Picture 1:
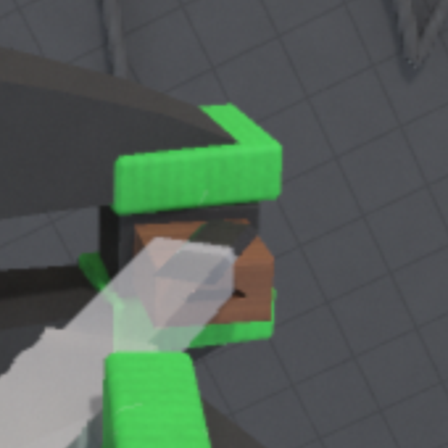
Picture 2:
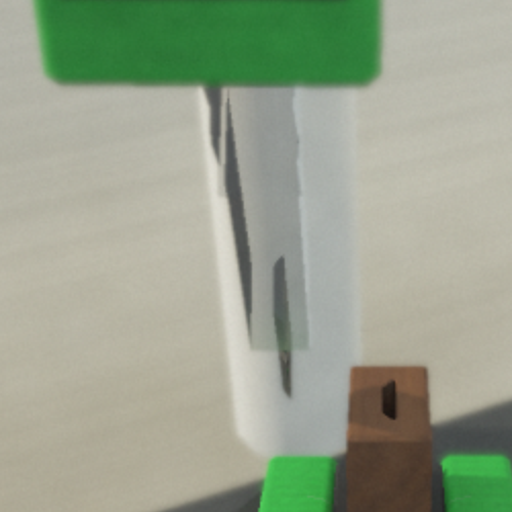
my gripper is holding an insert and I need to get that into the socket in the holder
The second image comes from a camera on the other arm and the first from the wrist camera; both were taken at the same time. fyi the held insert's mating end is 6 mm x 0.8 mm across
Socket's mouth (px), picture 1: (214, 295)
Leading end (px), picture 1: (230, 225)
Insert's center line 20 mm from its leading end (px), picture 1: (156, 306)
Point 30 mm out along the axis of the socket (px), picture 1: (300, 440)
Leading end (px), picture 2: (287, 370)
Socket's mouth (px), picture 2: (389, 398)
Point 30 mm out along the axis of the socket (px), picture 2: (389, 45)
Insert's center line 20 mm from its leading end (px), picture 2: (273, 237)
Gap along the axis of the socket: 2.3 mm
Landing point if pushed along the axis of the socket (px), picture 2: (288, 394)
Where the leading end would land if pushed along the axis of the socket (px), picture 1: (224, 216)
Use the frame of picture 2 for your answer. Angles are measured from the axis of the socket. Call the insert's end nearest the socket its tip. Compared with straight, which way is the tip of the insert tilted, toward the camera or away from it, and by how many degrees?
Away from the camera, 33°
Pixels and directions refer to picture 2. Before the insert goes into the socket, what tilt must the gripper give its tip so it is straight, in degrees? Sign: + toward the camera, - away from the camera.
+33°
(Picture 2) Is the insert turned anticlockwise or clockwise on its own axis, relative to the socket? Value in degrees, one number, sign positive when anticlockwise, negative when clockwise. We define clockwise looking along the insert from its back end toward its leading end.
2
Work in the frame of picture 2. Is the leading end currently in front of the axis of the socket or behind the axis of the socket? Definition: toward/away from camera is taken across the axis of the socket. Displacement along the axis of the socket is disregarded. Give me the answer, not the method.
Behind
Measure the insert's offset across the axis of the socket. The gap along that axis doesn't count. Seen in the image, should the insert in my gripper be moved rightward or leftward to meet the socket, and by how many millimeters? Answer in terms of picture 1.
Leftward, 0.7 mm
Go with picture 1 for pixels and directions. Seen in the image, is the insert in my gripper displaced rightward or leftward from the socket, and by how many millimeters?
Rightward, 0.7 mm
